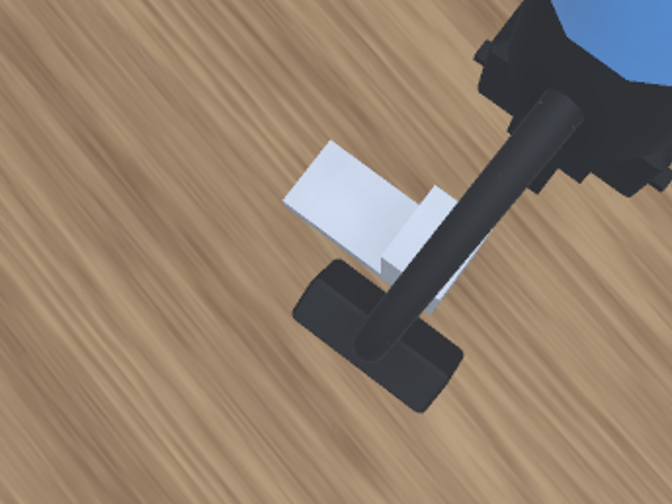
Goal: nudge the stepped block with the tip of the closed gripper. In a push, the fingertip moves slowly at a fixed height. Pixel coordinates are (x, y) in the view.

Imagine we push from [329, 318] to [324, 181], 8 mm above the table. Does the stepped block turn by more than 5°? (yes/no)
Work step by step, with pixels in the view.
In the view, it goes mostly up.
The center of mass is at [408, 240]. Projected to the push's height, it's at [407, 247].
The push's line passes left of the center of mass.
Pushing up, left of the center of mass, turns it clockwise.
Answer: yes
